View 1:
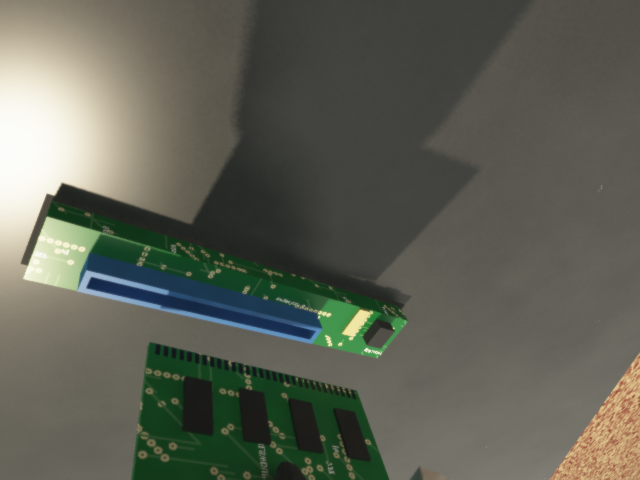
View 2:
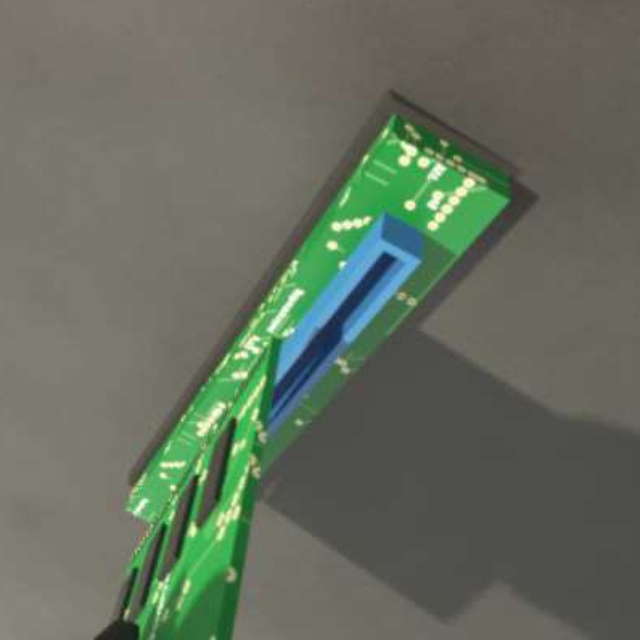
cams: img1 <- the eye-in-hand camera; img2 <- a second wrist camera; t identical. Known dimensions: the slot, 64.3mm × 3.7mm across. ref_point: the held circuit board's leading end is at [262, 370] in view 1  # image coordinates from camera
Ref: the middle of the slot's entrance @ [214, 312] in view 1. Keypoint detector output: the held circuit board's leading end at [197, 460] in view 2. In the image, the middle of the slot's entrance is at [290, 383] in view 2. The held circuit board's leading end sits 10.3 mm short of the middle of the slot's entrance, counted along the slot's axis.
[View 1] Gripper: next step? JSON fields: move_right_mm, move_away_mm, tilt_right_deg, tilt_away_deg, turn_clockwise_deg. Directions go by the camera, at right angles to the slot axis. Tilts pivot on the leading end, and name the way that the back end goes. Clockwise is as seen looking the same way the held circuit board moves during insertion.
{"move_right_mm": -9.2, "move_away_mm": -15.3, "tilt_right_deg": 4, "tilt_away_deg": 5, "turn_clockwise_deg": 2}
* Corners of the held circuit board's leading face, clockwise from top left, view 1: [154, 342], [353, 389], [351, 393], [151, 346]
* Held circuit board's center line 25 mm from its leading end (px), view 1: [274, 449]
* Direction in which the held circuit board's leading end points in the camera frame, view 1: [-0.21, -0.50, 0.84]
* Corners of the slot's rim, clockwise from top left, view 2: [383, 250], [406, 262], [222, 480], [206, 471]
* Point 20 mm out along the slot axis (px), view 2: [266, 480]
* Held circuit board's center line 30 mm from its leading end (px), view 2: [155, 623]
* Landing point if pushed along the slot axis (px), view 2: [213, 415]
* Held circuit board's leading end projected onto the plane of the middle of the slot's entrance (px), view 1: [255, 342]
